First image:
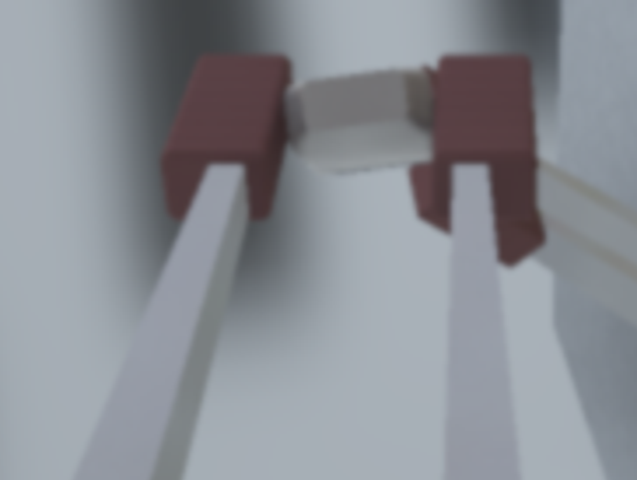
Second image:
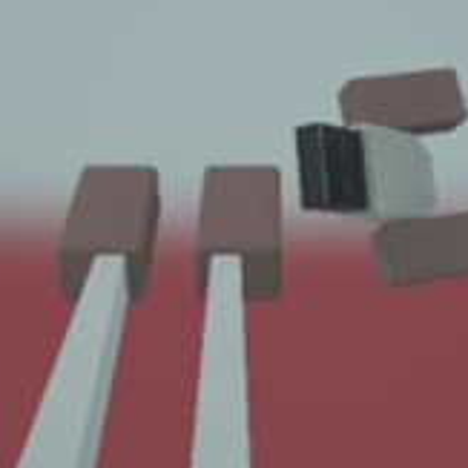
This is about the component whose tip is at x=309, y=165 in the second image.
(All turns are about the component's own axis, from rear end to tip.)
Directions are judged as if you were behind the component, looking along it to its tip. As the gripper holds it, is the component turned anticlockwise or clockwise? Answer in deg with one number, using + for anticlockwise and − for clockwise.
+8.1

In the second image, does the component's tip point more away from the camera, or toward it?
Toward

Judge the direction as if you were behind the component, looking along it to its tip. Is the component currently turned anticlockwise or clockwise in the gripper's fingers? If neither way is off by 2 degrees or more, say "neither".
Anticlockwise
